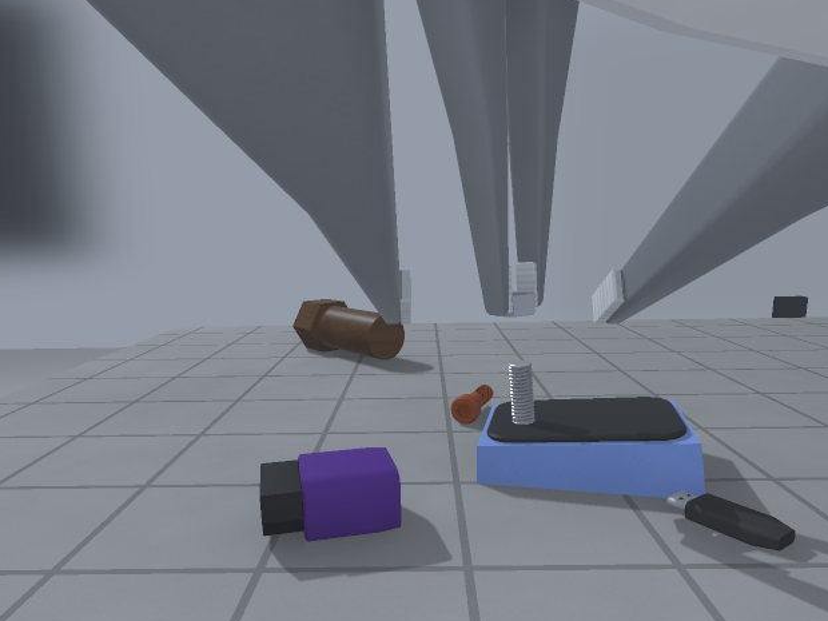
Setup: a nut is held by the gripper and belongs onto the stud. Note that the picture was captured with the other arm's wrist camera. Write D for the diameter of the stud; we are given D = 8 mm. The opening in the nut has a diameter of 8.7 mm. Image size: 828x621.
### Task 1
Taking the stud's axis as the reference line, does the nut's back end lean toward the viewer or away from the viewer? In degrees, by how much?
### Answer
0 degrees

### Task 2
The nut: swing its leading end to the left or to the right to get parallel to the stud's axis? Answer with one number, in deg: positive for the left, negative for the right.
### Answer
-1
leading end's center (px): (515, 314)
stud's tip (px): (520, 362)
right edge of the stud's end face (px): (531, 362)
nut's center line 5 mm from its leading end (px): (514, 299)
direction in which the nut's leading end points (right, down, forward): [0.08, 0.98, 0.21]
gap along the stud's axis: 16.8 mm
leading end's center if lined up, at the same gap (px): (517, 313)
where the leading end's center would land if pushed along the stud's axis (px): (518, 363)
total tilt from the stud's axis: 1 degree
